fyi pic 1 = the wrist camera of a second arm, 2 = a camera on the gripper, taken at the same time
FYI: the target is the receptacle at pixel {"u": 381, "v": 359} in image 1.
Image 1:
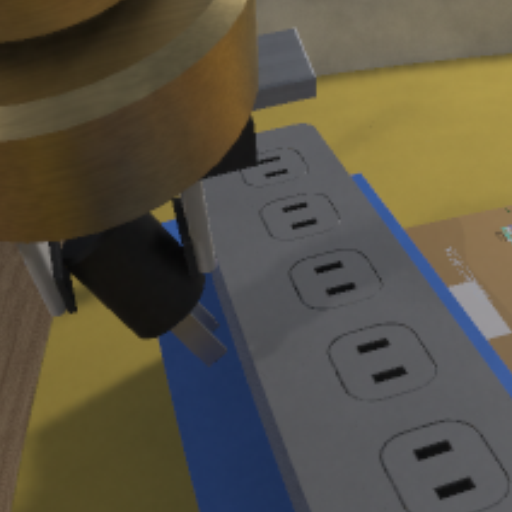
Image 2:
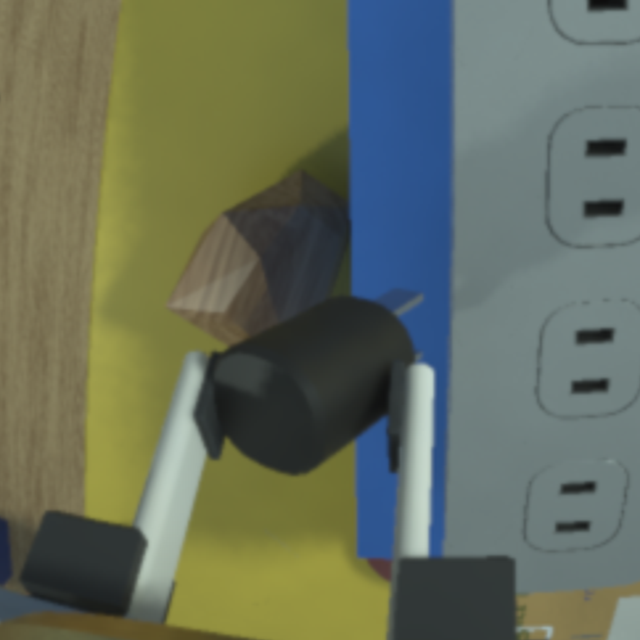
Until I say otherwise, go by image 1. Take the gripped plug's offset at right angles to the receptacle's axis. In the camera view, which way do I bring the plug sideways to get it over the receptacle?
To the right

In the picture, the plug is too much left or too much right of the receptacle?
Too much left

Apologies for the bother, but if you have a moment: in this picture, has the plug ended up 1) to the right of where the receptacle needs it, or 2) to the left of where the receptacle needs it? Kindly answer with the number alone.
2

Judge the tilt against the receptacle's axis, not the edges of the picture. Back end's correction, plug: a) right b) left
a
